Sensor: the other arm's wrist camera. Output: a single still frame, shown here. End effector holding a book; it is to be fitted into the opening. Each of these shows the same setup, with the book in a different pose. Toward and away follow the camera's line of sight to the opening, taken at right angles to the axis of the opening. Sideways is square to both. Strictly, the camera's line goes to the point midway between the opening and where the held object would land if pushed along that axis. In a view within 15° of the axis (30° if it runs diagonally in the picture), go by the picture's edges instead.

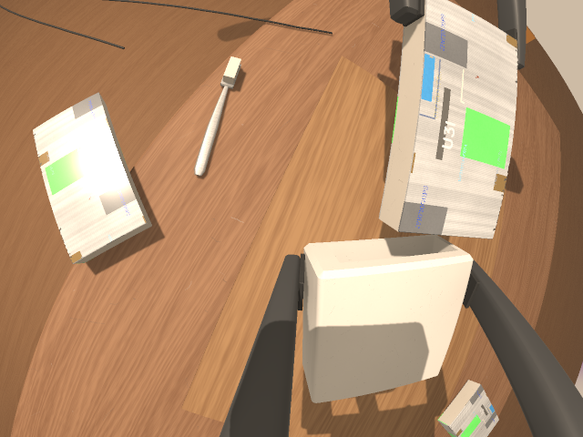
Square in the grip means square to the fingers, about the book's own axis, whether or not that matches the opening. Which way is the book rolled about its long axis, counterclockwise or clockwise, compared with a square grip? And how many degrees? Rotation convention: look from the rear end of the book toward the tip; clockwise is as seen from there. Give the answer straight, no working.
0°
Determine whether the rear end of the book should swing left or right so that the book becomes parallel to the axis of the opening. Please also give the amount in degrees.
left, 6°

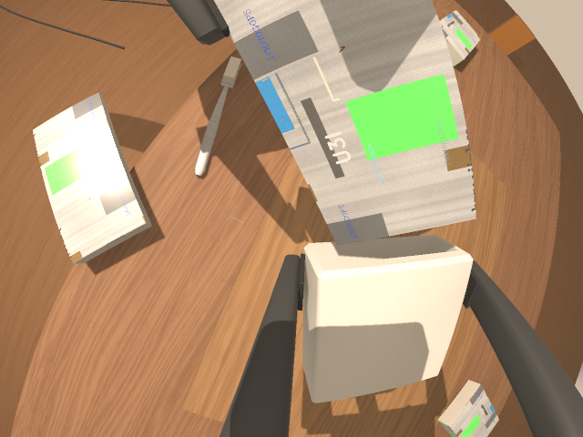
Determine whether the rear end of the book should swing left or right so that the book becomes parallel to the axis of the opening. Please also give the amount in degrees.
right, 16°

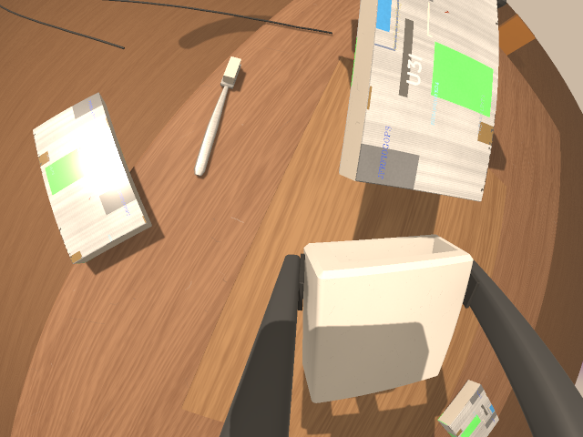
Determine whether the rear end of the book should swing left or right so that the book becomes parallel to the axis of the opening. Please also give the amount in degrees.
left, 7°

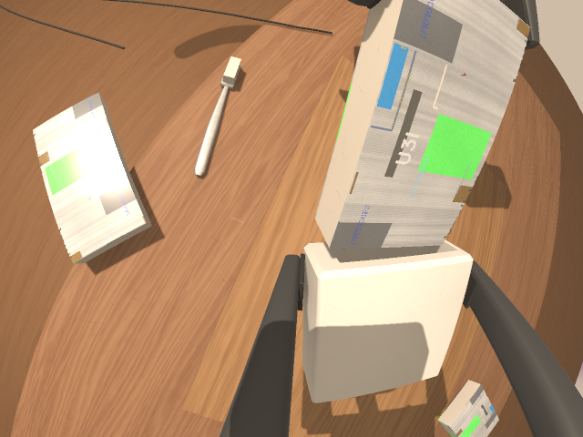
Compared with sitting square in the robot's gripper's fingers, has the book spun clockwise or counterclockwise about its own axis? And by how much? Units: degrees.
counterclockwise, 6°
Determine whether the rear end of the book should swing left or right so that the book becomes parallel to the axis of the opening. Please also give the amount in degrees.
left, 17°

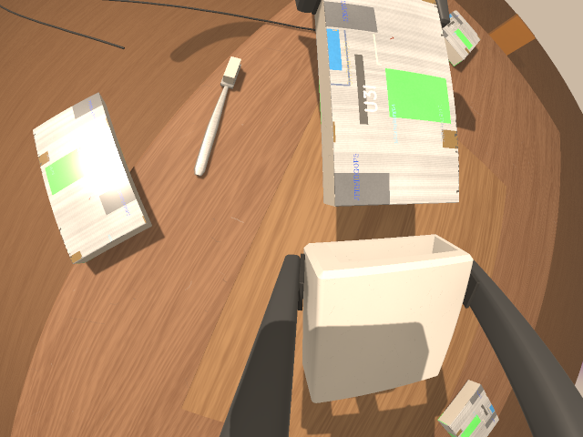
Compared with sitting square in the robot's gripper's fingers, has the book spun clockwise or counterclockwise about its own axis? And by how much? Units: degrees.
clockwise, 1°
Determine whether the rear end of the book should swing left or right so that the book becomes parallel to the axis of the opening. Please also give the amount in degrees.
right, 5°
